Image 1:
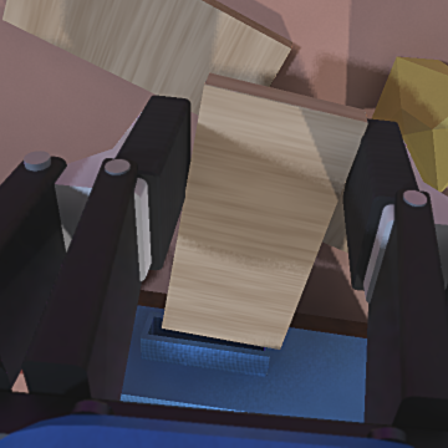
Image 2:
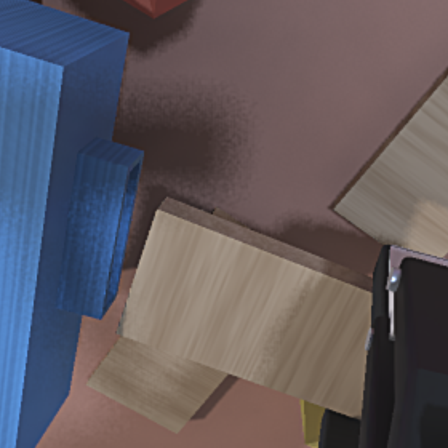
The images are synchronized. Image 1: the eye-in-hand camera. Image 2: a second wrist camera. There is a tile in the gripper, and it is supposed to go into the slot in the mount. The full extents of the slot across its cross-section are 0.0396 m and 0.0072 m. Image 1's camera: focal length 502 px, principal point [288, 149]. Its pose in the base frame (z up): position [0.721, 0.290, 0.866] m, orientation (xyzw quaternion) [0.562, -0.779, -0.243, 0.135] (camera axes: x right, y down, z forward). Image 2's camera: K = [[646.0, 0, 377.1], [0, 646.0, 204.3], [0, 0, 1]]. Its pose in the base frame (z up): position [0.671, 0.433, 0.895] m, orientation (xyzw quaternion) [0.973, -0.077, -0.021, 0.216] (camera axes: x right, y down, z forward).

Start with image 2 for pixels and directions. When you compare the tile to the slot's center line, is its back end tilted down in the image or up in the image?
down
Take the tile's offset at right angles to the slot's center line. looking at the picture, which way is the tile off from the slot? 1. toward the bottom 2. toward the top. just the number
1
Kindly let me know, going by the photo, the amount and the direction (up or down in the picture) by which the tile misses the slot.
Down, 6 mm
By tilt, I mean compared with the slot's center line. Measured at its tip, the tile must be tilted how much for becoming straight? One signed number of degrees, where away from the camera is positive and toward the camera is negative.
+3.2°
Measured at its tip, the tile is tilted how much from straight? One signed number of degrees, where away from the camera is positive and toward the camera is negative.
-3.2°
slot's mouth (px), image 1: [208, 333]
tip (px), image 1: [222, 330]
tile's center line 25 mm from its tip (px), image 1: [237, 279]
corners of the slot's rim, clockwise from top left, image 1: [153, 316], [267, 333], [264, 351], [147, 334]
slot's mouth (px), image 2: [122, 237]
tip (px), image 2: [140, 267]
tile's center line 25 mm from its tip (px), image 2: [236, 303]
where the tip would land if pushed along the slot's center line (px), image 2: [114, 260]
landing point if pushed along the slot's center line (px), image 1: [221, 342]
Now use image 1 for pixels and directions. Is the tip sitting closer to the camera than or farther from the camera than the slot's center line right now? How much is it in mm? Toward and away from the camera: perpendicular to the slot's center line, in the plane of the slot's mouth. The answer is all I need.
3 mm closer
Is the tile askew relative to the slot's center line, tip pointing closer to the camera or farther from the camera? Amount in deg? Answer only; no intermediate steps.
0.8° farther
